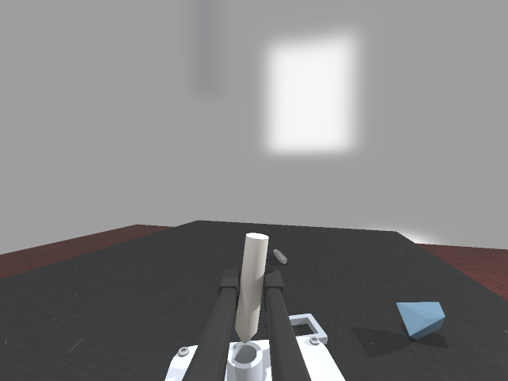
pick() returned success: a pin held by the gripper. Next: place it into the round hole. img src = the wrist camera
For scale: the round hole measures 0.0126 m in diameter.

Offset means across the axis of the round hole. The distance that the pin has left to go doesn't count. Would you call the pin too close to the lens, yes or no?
No

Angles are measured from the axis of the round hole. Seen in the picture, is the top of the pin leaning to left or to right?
right

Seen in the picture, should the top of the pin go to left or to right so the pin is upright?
left
